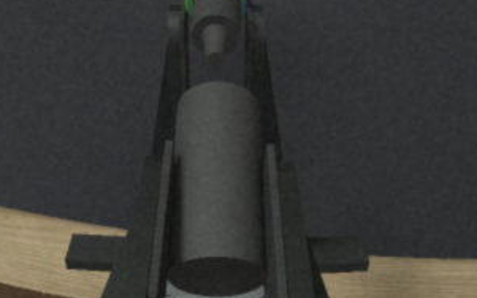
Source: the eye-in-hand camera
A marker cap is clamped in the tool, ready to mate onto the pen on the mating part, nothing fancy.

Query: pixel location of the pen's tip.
[215, 59]
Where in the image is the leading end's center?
[217, 108]
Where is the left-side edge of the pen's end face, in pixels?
[206, 59]
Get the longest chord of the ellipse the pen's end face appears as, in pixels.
17
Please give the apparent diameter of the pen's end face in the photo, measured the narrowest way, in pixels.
14
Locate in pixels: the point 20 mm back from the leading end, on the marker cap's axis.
[217, 189]
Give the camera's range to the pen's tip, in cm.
14.0 cm
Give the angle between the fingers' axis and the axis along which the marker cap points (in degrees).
11
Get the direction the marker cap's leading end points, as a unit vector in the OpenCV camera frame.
[0.01, -0.66, 0.75]
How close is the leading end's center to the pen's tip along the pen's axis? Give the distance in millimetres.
23.5 mm
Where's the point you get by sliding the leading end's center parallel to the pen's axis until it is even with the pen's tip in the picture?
[218, 44]
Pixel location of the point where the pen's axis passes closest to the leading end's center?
[213, 123]
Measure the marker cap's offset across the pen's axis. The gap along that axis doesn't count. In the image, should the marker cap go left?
Yes
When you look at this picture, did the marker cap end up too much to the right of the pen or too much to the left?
right
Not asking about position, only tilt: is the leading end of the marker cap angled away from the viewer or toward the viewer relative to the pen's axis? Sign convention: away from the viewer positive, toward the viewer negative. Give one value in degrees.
-8
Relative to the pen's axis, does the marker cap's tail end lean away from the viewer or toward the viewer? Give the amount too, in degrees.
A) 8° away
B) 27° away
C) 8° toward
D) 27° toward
A
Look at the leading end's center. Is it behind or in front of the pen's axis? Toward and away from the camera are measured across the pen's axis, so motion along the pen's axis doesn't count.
in front
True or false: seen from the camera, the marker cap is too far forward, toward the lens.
True
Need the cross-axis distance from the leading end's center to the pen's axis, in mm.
4.3
